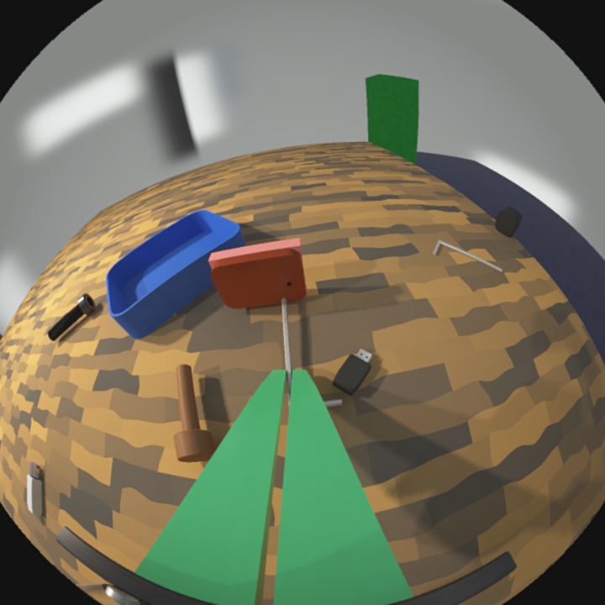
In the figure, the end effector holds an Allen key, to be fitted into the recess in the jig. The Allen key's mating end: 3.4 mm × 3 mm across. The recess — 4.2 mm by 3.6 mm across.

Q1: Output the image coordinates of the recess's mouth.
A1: (289, 284)
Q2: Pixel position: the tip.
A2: (284, 299)
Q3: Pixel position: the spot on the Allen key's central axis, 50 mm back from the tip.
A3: (289, 369)
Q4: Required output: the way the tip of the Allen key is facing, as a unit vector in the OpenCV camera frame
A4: [-0.10, -0.77, 0.63]
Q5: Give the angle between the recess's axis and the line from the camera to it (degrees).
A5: 43°
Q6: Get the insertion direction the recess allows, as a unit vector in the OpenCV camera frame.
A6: [-0.07, -0.74, 0.67]
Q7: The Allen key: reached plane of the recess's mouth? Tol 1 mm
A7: yes
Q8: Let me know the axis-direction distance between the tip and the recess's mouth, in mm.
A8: 0.2 mm
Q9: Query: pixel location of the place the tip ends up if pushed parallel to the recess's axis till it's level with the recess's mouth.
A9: (284, 298)
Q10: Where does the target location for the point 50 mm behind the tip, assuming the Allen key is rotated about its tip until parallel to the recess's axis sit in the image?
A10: (286, 367)
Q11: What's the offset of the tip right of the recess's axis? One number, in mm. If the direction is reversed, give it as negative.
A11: -3.6
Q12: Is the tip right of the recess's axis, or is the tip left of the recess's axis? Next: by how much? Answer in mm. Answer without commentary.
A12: left, 3.6 mm
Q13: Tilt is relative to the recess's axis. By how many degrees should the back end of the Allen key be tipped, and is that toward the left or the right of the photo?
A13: 2°, toward the left.
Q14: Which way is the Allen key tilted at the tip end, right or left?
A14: Left
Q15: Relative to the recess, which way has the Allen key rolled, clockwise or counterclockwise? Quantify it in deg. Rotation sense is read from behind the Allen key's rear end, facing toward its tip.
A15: Unclear from this view: somewhere between 39° clockwise and 19° counterclockwise. I'd look again from closer, or from another side.
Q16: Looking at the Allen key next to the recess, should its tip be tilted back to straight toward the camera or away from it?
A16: Its tip should be tilted back away from the camera.
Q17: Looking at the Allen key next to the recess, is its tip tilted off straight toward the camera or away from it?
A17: Its tip is tilted off toward the camera.
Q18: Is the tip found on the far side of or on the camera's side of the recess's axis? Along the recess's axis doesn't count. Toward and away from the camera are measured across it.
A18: far side
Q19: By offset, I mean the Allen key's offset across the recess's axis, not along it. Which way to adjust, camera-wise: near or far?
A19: Near.
